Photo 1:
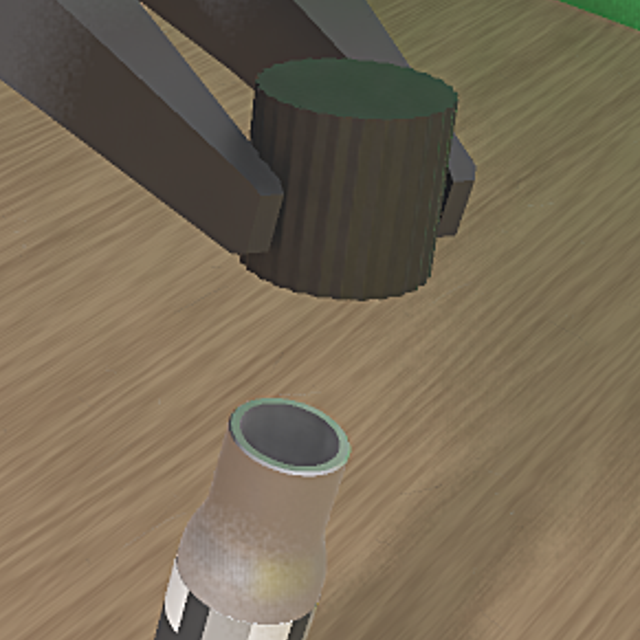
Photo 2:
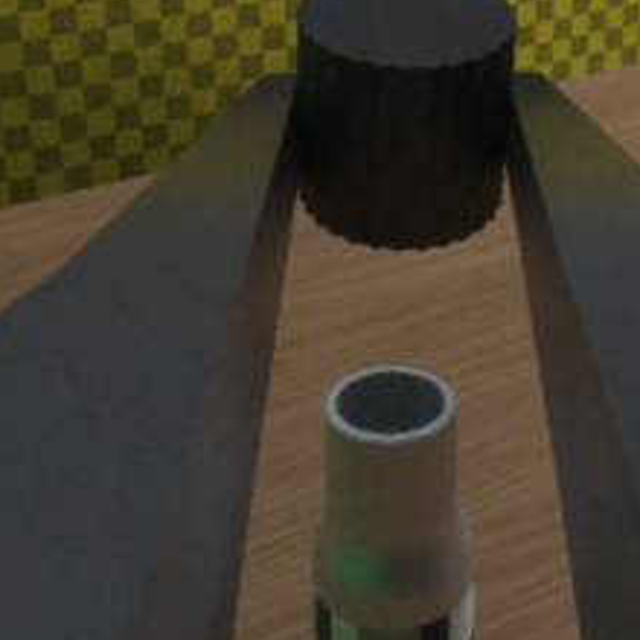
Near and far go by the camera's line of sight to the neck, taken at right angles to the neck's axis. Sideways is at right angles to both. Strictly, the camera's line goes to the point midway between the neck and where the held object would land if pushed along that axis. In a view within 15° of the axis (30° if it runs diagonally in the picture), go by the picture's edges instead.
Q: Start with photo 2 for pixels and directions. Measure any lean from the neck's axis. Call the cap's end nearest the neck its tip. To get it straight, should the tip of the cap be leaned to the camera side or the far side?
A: Lean it 10° to the camera side.
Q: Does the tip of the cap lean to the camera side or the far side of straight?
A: It leans to the far side, by 10°.
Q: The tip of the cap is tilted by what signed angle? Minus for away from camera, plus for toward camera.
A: -10°
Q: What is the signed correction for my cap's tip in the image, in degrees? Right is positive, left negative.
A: 2°
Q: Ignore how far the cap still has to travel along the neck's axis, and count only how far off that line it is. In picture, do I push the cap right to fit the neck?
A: No
